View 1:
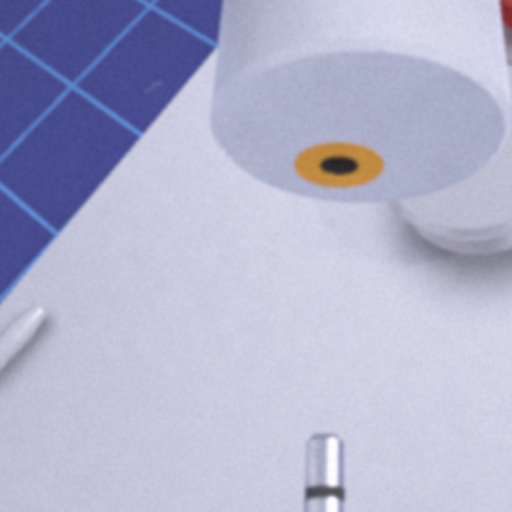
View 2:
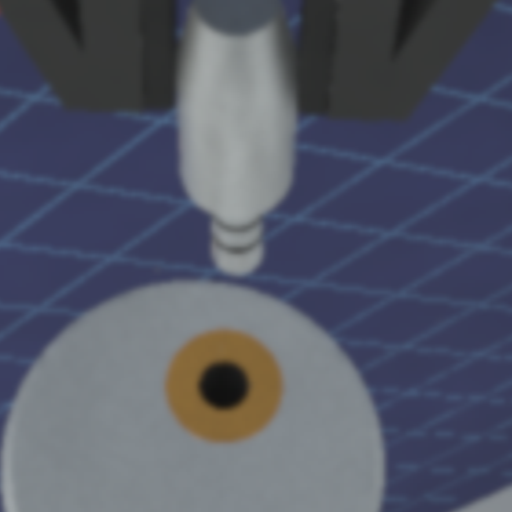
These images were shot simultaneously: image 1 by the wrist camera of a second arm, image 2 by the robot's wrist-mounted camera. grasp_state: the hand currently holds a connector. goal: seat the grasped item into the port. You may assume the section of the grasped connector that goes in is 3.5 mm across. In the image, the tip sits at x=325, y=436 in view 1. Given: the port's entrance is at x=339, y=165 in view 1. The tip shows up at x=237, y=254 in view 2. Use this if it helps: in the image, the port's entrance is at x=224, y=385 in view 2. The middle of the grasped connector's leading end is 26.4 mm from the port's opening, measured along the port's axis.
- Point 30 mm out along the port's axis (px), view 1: x=333, y=476
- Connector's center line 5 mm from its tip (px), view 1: x=324, y=499
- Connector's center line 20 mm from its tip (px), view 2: x=237, y=125
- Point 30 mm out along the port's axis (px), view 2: x=224, y=253
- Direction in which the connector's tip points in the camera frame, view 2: [0.01, 0.50, 0.87]
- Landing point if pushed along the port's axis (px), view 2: x=235, y=369
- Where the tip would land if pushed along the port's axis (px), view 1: x=331, y=171

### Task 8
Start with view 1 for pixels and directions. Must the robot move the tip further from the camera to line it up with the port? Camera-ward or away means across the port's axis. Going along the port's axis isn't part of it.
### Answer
No

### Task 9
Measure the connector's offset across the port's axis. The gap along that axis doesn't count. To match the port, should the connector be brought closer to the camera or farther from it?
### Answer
Closer

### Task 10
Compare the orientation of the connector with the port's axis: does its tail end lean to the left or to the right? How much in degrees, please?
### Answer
1 deg right

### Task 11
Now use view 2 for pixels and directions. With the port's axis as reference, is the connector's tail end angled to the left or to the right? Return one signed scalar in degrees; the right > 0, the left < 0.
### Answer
0

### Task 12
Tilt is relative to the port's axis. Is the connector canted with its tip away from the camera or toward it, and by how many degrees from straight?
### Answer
Tip toward the camera, 2°

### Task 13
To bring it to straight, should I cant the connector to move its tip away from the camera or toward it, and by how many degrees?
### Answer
Tip away from the camera, 2°
